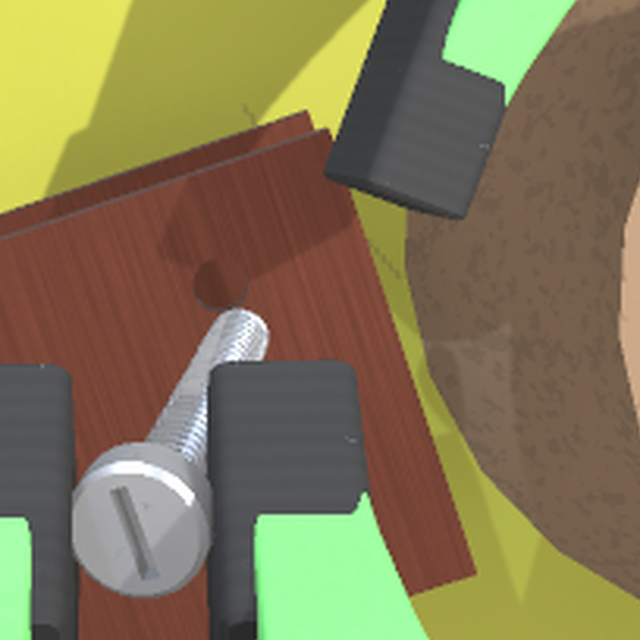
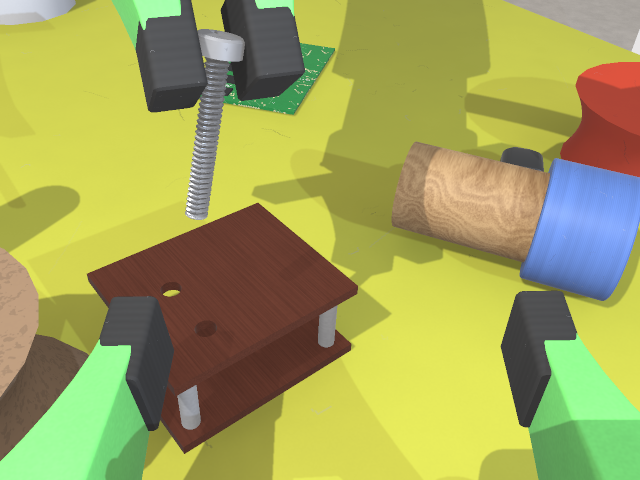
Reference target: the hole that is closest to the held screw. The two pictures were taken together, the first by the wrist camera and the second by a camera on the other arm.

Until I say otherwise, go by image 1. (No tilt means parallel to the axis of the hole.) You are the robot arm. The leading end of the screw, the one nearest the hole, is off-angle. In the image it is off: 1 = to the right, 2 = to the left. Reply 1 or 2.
1
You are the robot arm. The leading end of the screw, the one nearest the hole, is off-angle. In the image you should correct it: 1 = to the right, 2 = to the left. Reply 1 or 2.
2
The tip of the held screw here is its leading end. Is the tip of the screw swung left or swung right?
It's swung right.
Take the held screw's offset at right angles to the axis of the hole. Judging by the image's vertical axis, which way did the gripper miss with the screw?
Up
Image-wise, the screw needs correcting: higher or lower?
Lower
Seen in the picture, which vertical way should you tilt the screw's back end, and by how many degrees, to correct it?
Up, 9°
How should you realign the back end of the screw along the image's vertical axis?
Tilt it up
